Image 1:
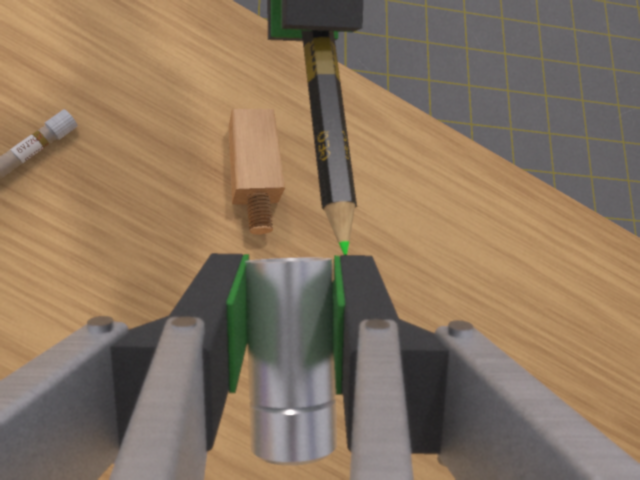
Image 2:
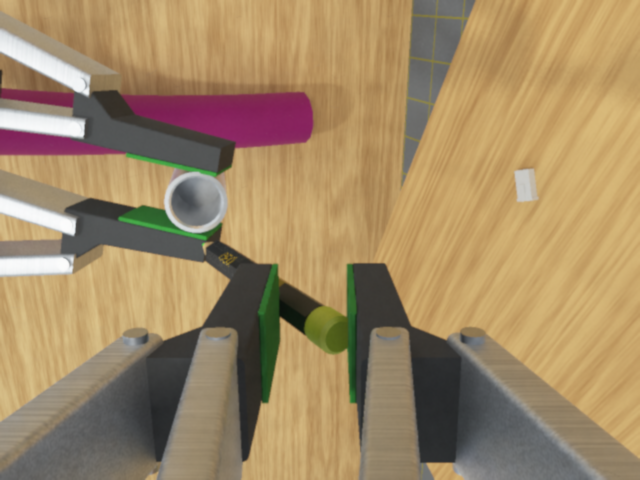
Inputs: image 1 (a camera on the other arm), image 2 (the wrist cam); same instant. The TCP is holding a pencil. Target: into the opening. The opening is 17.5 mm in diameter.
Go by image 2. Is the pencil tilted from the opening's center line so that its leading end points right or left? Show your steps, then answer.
Leading end at (203, 244)
50 mm back along its center line: (263, 284)
If it were straight, that would be at (201, 293)
The difference has a component of 62.2 px right
At about 3.56 px/mm, that's 62.2 / 3.56 = 17.5 mm
Its back end leans asin(17.5 / 50) = 20° that way, so its leading end points left
Answer: left

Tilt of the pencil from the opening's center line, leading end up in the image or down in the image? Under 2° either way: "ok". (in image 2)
ok

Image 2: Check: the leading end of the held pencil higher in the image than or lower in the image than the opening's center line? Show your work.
Leading end at (203, 244), opening at (196, 202)
Gap along the axis ≈ 0.7 mm
Pushed straight in, it lands at (203, 243)
Its miss has a component of 41.4 px down in the image
Scale that way ≈ 2.75 px/mm
Offset = 41.4 / 2.75 = 15.1 mm
Answer: lower
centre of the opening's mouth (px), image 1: (288, 259)
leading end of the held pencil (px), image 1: (345, 254)
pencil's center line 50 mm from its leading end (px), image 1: (324, 87)
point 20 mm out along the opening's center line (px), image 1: (286, 179)
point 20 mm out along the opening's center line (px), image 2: (194, 216)
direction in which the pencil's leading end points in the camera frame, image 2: [-0.50, -0.23, 0.84]
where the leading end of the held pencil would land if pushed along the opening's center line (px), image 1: (345, 257)

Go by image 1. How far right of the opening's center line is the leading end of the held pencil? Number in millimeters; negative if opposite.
14.4
